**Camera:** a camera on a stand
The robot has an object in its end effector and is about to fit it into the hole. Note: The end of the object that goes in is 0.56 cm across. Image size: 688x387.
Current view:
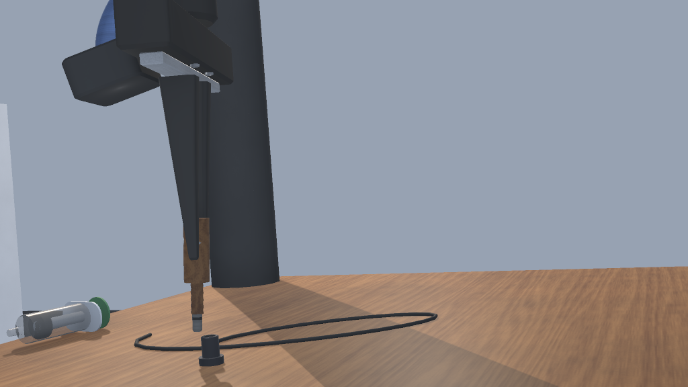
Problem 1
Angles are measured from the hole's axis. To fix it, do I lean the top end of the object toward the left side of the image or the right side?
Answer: Left side
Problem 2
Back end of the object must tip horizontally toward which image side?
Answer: Left
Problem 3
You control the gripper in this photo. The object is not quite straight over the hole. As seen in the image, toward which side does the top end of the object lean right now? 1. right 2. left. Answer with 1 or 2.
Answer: 1
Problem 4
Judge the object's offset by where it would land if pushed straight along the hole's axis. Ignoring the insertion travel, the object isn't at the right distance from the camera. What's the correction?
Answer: Bring it closer to the camera.
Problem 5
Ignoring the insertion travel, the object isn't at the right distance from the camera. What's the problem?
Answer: It's too far from the camera.
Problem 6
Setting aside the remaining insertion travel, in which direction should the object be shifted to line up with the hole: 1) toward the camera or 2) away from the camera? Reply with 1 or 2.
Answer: 1
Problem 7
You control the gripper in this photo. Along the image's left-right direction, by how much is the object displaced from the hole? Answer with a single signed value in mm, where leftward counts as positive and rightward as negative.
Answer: +7 mm
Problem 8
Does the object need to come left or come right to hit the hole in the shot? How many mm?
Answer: Right, 7 mm
